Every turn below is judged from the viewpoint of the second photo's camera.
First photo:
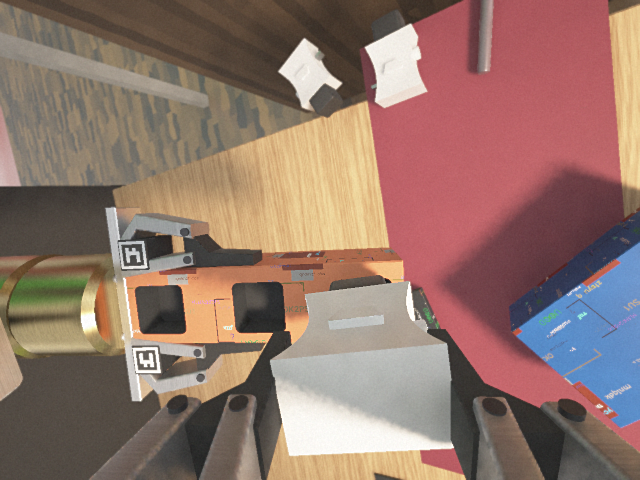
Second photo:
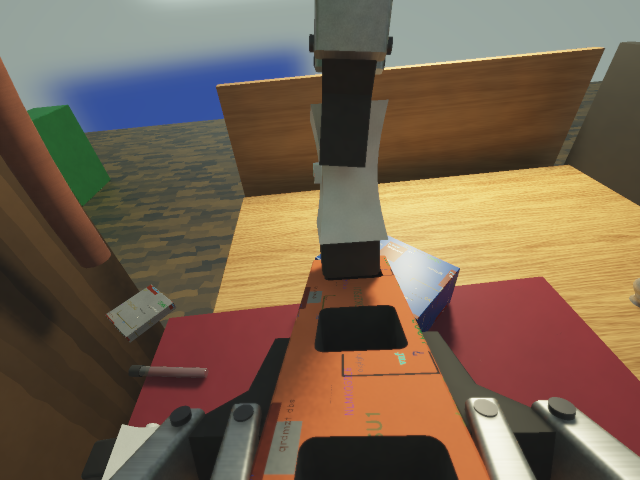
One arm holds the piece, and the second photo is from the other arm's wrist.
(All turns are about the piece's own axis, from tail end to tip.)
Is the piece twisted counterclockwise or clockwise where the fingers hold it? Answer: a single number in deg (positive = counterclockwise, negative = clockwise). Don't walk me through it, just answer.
+6

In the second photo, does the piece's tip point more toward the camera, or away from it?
Away
